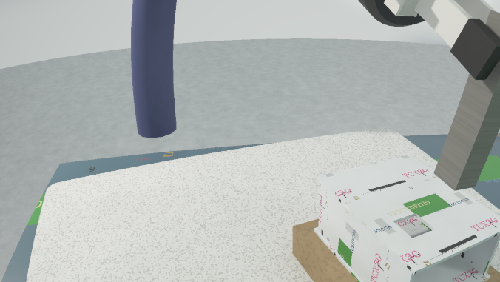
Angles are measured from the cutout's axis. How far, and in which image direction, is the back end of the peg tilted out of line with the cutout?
7° to the right

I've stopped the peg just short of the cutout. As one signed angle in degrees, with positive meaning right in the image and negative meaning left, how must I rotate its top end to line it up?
-7°

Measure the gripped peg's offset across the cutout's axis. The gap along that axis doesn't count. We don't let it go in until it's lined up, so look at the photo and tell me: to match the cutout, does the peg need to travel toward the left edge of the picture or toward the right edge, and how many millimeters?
Toward the left edge, 17.9 mm

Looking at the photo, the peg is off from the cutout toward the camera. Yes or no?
No

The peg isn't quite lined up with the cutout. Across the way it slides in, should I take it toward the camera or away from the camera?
toward
